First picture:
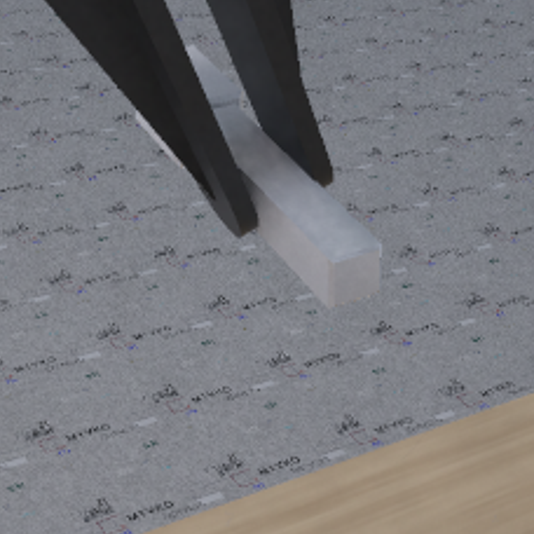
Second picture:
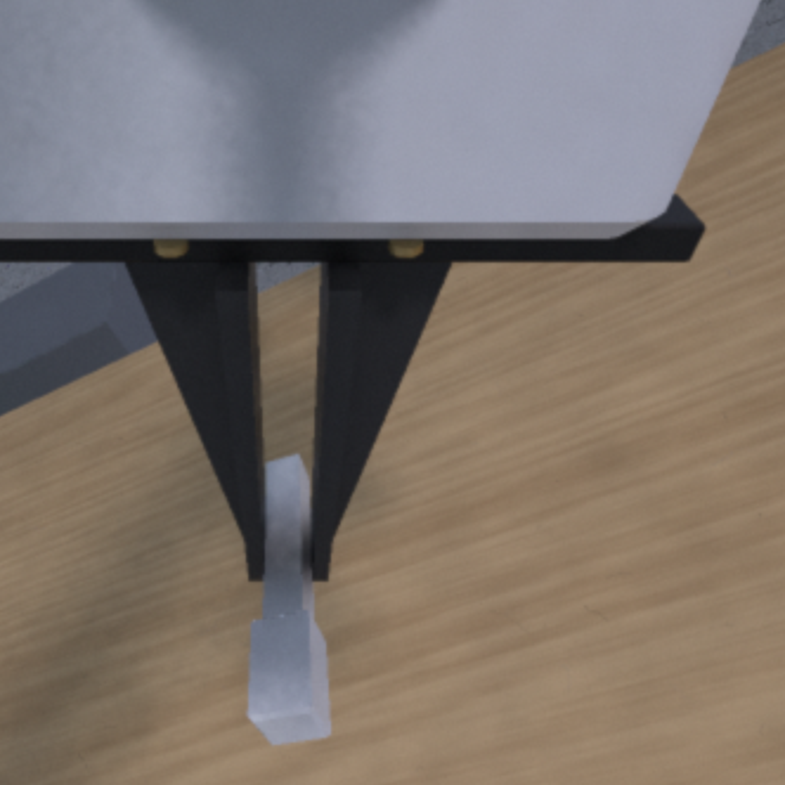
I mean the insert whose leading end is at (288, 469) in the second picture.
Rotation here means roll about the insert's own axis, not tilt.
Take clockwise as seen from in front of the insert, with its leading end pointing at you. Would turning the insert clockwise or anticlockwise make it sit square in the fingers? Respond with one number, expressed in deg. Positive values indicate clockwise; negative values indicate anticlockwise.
-19
